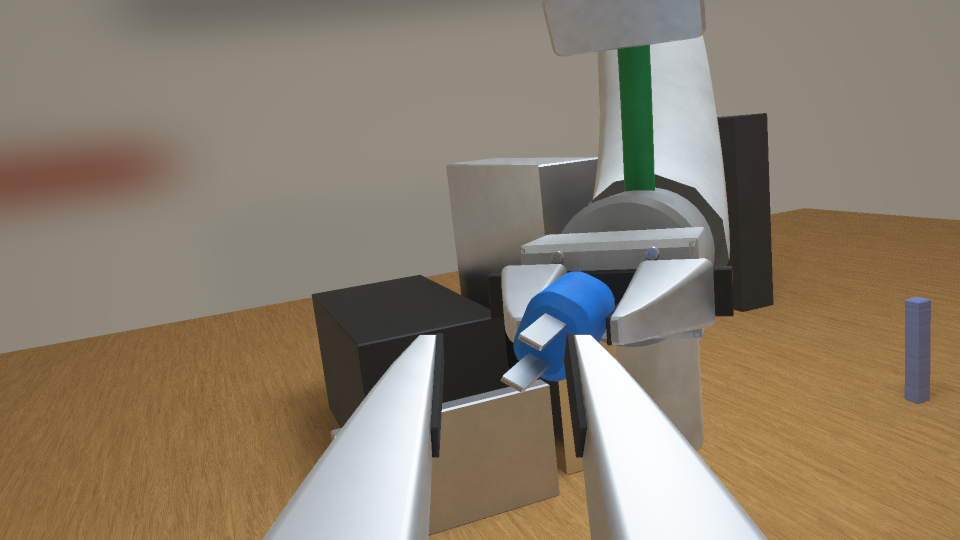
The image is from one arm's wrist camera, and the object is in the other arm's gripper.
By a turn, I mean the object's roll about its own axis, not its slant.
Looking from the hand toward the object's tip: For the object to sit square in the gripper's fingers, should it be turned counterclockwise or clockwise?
Clockwise
